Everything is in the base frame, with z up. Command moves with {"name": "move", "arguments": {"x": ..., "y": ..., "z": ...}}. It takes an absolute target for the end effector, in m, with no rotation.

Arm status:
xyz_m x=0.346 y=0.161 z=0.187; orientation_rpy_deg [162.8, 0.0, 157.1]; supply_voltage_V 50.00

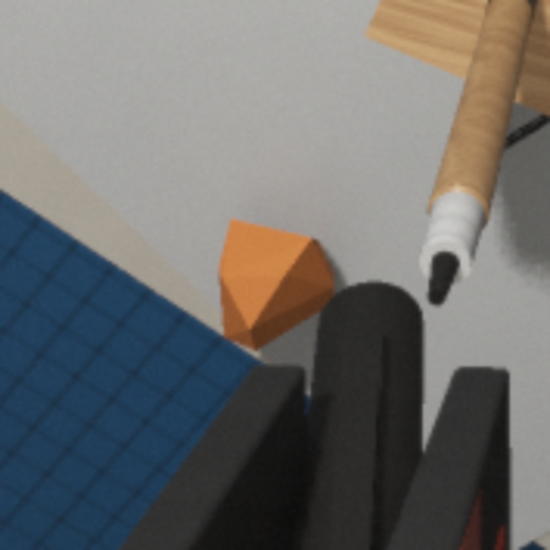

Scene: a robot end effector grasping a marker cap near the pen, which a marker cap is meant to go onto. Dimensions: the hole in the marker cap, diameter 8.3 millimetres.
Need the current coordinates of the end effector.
x=0.346 y=0.161 z=0.187

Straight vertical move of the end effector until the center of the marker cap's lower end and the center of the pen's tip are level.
{"name": "move", "arguments": {"x": 0.346, "y": 0.161, "z": 0.183}}
